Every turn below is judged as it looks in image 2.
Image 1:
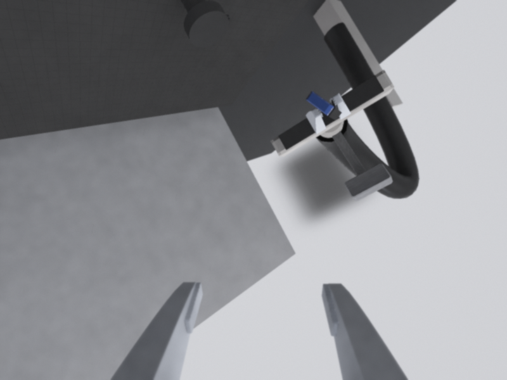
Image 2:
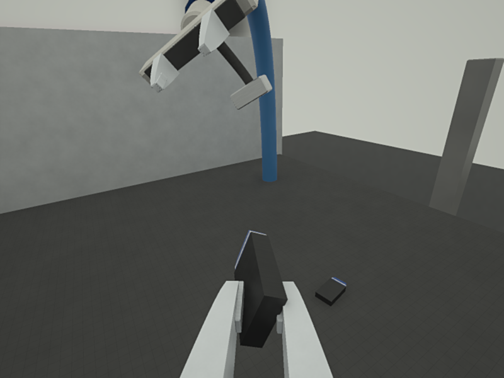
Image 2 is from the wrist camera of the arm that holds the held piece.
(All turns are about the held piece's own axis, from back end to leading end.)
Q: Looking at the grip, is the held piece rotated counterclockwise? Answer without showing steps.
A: No
